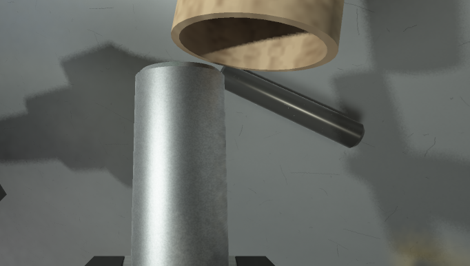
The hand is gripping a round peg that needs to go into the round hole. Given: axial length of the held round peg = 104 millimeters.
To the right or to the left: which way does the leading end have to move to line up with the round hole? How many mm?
13.2 mm right
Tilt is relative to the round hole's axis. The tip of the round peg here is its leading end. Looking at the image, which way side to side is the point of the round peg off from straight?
Left
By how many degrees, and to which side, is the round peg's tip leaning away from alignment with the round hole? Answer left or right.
11 degrees, left
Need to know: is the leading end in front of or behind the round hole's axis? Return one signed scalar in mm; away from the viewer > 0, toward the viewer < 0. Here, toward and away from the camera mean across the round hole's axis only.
16.1
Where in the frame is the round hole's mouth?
(248, 49)
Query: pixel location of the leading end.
(179, 72)
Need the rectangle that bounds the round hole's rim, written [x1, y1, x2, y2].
[179, 17, 327, 69]
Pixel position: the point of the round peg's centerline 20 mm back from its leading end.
(179, 156)
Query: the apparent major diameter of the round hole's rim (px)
148
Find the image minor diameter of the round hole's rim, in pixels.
50
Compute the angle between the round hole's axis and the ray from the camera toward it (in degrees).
71
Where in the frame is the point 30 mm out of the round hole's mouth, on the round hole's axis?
(221, 217)
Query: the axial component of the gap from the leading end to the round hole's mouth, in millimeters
2.8
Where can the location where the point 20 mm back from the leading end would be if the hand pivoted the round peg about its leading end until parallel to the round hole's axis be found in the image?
(164, 154)
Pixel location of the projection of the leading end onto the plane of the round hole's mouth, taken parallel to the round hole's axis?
(181, 61)
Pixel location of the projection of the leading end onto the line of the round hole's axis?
(245, 64)
